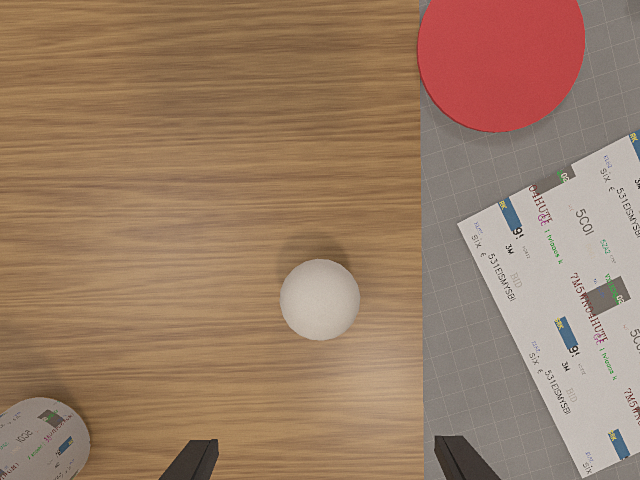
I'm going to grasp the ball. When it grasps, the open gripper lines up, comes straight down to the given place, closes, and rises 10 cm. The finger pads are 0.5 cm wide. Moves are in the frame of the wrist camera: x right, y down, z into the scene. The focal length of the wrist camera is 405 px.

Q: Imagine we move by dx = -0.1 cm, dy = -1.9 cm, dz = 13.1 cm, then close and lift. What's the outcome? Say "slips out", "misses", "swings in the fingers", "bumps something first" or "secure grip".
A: slips out

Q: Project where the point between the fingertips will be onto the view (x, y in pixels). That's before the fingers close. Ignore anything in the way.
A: (320, 297)

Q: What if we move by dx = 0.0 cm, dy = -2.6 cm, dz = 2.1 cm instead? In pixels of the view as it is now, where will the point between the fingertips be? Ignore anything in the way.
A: (325, 324)

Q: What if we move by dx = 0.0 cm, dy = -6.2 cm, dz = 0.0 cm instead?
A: (326, 200)
